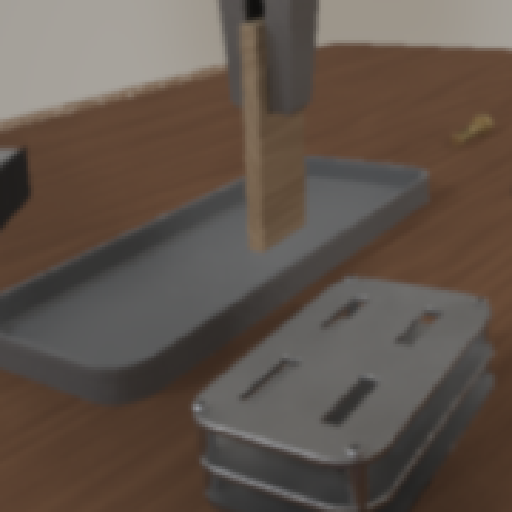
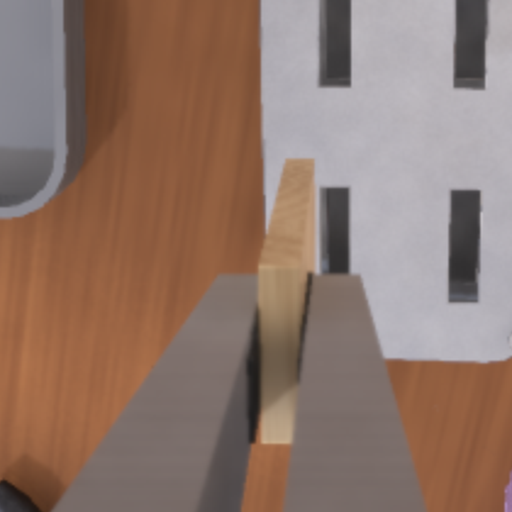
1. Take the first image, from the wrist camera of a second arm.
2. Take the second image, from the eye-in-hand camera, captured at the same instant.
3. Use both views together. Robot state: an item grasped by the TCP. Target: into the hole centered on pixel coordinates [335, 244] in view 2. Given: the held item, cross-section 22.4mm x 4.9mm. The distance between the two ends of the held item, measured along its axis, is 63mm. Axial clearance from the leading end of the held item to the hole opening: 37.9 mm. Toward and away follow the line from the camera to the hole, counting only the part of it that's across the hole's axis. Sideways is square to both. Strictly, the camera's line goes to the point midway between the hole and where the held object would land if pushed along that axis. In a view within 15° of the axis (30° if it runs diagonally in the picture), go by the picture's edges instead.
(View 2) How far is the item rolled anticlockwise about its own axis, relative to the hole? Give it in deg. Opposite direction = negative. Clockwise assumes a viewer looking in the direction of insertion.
0
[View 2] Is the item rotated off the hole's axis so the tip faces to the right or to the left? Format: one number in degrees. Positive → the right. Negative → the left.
-5
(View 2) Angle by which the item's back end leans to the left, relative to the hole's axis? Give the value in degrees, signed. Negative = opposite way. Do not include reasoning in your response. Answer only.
-5
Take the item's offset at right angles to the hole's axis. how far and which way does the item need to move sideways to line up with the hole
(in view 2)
7.4 mm right
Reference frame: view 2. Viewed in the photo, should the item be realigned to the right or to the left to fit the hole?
Right
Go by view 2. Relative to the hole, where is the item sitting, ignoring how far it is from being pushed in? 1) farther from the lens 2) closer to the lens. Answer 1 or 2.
2
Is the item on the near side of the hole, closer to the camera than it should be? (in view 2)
Yes
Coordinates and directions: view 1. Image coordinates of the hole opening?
(270, 379)
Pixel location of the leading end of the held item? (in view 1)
(278, 237)
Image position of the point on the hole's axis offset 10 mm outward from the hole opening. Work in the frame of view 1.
(266, 347)
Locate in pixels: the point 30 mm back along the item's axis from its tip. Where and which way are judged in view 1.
(275, 137)
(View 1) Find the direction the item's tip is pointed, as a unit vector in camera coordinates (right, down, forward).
[0.01, 0.95, 0.32]
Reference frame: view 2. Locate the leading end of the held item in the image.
(301, 223)
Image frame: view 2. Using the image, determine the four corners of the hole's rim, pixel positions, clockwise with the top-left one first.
(320, 187), (350, 187), (350, 299), (321, 298)
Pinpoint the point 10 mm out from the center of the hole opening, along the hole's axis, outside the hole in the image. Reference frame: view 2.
(330, 257)
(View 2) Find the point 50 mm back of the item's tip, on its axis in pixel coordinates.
(286, 321)
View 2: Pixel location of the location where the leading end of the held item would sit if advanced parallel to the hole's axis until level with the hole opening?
(325, 176)
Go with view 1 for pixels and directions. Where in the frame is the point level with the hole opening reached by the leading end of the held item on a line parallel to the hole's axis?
(291, 354)
